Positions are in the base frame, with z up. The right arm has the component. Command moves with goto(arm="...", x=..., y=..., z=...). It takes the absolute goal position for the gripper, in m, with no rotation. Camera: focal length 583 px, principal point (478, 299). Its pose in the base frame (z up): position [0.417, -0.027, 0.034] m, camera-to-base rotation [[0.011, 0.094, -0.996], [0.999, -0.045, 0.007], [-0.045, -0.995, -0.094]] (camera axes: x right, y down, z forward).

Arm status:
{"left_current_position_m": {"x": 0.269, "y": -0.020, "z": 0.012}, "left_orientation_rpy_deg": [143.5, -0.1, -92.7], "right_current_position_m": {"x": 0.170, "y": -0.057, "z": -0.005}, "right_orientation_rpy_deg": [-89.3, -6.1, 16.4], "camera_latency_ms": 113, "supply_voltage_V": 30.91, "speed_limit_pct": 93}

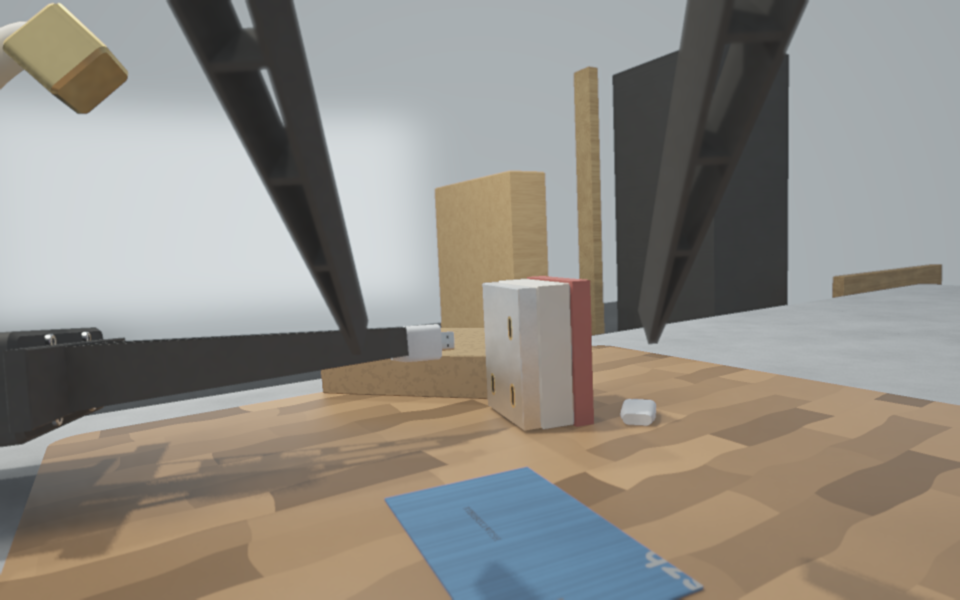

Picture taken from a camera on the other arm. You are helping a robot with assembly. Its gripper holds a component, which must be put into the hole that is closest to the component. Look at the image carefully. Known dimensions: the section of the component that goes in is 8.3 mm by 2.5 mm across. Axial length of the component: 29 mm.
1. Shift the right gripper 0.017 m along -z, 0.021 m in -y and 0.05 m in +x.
goto(arm="right", x=0.220, y=-0.078, z=-0.022)
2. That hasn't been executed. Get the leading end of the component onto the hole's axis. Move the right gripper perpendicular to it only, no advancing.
goto(arm="right", x=0.177, y=-0.055, z=-0.001)
